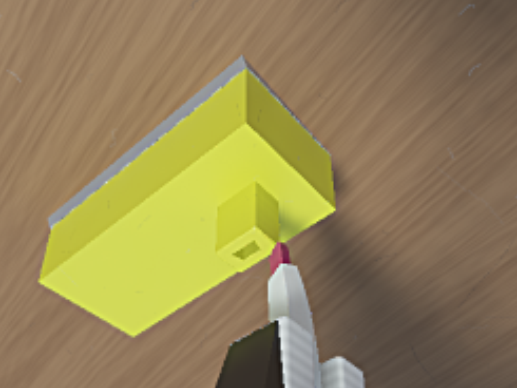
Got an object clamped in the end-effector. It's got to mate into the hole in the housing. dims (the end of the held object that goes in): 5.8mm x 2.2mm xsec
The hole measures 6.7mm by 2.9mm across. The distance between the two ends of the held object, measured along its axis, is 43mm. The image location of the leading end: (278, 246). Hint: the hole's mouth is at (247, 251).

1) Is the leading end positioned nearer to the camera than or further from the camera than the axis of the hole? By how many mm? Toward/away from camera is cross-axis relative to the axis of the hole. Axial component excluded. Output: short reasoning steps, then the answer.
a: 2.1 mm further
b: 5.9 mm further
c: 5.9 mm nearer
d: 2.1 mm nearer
Leading end at (278, 246), hole at (247, 251)
Gap along the axis ≈ 0.4 mm
Pushed straight in, it lands at (277, 245)
Its miss has a component of 6.6 px nearer to the camera
Scale that way ≈ 3.21 px/mm
Offset = 6.6 / 3.21 = 2.1 mm
So: d

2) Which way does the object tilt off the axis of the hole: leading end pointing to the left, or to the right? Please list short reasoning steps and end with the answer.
Leading end at (278, 246)
10 mm back along its center line: (283, 282)
If it were straight, that would be at (279, 279)
The difference has a component of 4.9 px to the right
At about 4.66 px/mm, that's 4.9 / 4.66 = 1.1 mm
Its rear end leans asin(1.1 / 10) = 6° that way, so its leading end points to the left
So: left

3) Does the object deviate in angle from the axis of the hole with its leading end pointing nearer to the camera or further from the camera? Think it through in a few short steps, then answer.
Leading end at (278, 246)
10 mm back along its center line: (283, 282)
If it were straight, that would be at (279, 279)
The difference has a component of 3.9 px further from the camera
At about 3.16 px/mm, that's 3.9 / 3.16 = 1.2 mm
Its rear end leans asin(1.2 / 10) = 7° that way, so its leading end points nearer to the camera
So: nearer
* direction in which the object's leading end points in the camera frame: [-0.14, -0.88, 0.46]
